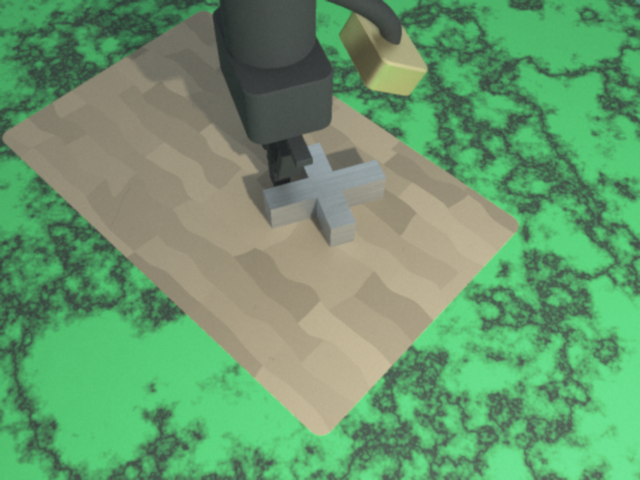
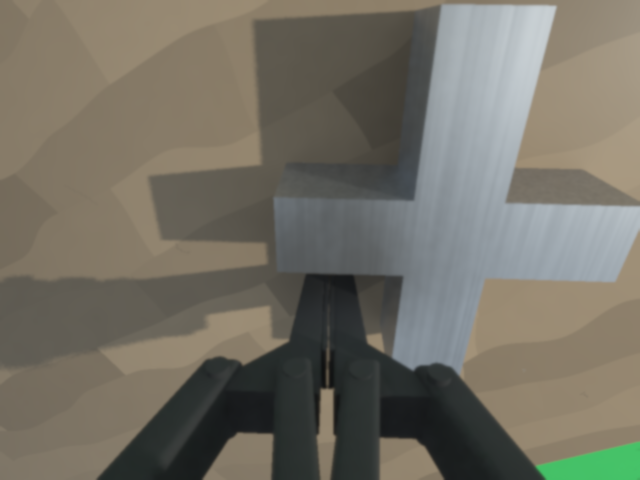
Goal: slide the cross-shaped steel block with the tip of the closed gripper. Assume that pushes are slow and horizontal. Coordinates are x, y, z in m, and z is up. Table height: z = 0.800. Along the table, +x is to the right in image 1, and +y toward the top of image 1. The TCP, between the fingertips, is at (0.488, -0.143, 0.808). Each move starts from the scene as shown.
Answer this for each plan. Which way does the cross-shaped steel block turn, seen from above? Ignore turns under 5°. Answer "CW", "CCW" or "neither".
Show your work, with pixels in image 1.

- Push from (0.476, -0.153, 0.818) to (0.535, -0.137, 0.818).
Center of mass: (324, 194)
Path: (263, 183) to (342, 166)
Looking along the push, its line passes 0.017 m left of the center of mass.
Pushing on the left turns it clockwise.
Answer: CW

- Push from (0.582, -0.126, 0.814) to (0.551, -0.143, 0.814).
Center of mass: (324, 194)
Path: (403, 159) to (364, 175)
The line of the push goes through the center of mass.
That leaves almost no lever to turn it.
Answer: neither
